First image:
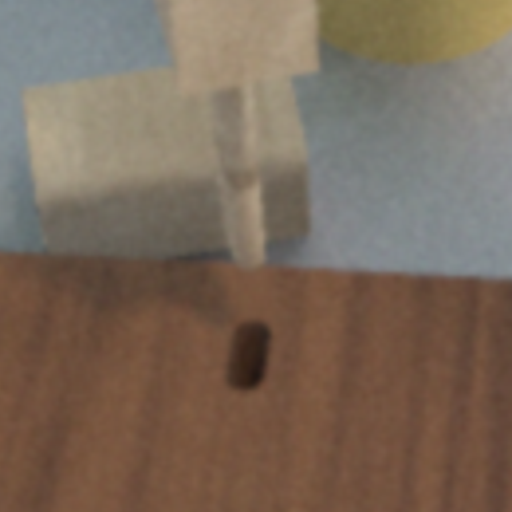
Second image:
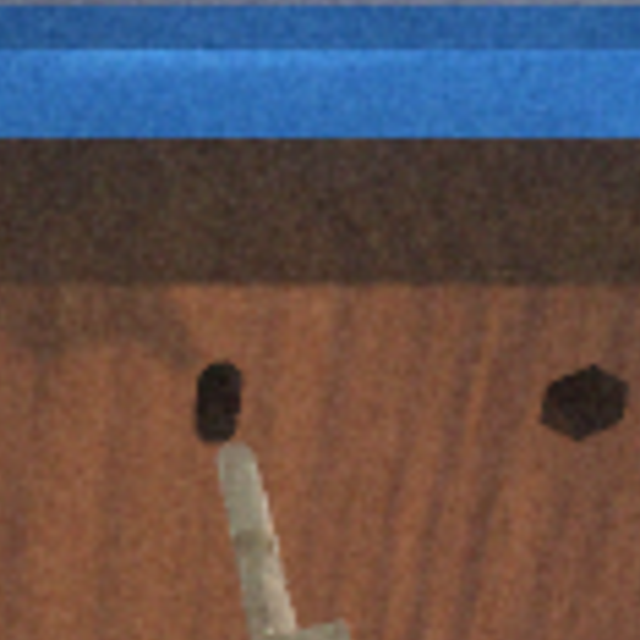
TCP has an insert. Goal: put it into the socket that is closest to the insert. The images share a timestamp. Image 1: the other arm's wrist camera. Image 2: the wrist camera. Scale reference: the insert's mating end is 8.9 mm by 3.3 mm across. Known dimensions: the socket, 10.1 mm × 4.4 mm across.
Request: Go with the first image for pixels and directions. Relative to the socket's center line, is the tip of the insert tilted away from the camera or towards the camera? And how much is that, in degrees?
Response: 0°
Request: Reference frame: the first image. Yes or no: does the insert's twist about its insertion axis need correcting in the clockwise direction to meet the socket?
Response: Yes
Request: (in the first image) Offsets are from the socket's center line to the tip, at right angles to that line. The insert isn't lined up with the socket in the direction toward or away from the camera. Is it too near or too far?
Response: Too far
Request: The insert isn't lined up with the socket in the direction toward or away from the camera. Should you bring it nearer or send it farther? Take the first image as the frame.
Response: Nearer
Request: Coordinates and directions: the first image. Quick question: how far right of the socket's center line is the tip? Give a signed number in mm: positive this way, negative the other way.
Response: 1
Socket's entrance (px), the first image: [248, 355]
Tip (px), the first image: [243, 239]
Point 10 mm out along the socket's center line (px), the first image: [243, 296]
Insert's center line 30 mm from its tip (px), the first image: [225, 25]
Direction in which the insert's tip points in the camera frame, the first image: [0.08, 0.58, 0.81]
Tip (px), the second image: [241, 478]
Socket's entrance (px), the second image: [217, 403]
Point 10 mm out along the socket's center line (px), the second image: [230, 467]
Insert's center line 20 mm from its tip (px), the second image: [273, 629]
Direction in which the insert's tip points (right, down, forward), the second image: [0.00, -0.55, 0.83]
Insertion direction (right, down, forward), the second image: [0.00, -0.55, 0.83]
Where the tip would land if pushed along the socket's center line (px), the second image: [220, 378]
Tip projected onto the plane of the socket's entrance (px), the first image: [251, 333]
